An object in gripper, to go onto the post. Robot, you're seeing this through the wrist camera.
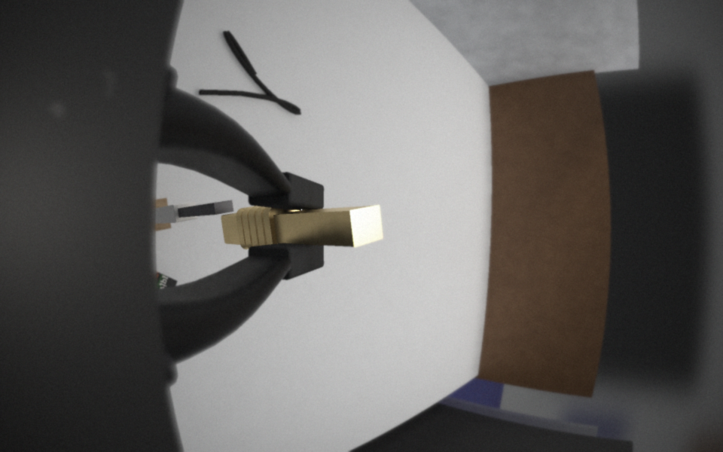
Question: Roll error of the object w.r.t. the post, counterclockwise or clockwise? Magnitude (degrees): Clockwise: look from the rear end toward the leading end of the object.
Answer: 1 deg clockwise
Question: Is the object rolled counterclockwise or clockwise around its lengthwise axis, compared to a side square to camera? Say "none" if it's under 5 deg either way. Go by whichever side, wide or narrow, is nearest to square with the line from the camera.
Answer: counterclockwise
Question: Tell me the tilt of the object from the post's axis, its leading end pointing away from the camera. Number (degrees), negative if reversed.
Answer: 0
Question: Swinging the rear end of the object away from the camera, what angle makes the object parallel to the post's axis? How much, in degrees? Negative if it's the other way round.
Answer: 0
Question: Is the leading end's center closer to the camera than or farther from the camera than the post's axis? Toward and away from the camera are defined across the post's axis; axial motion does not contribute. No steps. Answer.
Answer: farther
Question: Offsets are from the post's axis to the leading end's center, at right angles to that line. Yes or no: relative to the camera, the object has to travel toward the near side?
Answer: Yes
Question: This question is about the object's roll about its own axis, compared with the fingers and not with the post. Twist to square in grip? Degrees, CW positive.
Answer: +9°
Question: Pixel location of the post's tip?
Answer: [223, 207]
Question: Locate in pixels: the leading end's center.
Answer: [238, 226]
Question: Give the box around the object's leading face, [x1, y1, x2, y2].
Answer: [220, 210, 256, 244]
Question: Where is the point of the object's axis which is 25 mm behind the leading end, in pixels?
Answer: [265, 226]
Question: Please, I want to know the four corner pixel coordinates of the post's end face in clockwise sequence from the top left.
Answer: [213, 202], [232, 199], [233, 211], [215, 214]
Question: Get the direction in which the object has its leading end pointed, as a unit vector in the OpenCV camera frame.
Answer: [-0.76, 0.01, 0.65]
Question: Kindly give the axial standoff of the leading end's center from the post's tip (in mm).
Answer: 4.6
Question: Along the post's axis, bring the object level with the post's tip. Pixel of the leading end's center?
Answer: [234, 226]
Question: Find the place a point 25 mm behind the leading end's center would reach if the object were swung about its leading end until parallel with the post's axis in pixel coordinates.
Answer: [265, 226]
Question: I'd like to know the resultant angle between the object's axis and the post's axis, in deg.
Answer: 1
